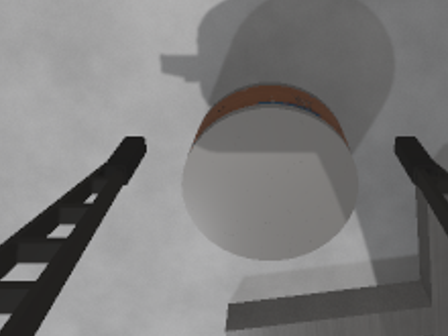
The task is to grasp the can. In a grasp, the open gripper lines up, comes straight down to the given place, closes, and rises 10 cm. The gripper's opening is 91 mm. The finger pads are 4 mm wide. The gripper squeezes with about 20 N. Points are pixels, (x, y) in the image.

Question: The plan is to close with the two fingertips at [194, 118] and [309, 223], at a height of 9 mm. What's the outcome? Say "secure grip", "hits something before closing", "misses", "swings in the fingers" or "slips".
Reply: secure grip
